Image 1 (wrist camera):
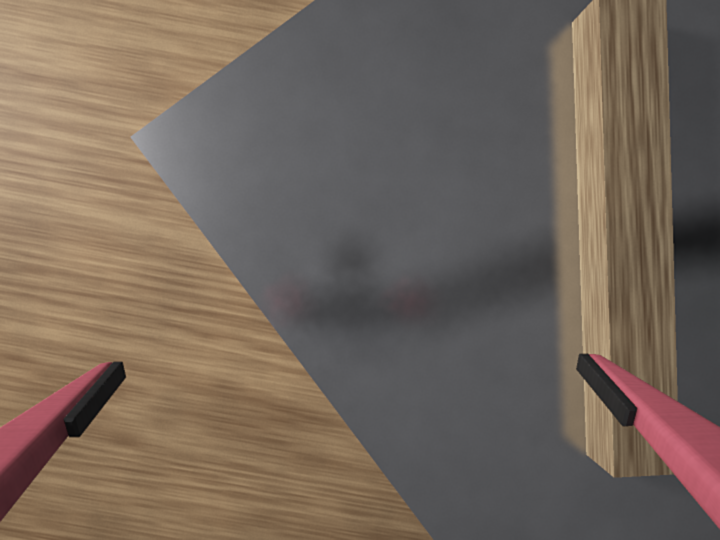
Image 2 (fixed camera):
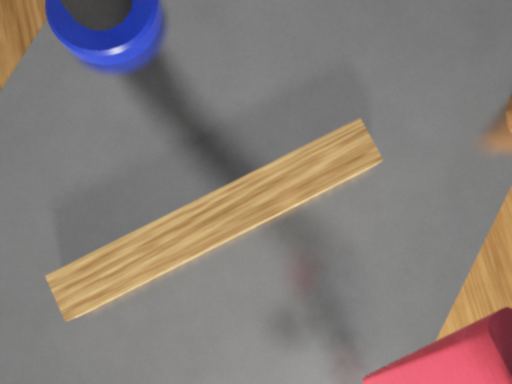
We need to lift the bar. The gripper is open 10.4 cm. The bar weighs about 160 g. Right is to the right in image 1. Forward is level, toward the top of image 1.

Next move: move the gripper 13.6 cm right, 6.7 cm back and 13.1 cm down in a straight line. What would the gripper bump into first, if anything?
Nothing
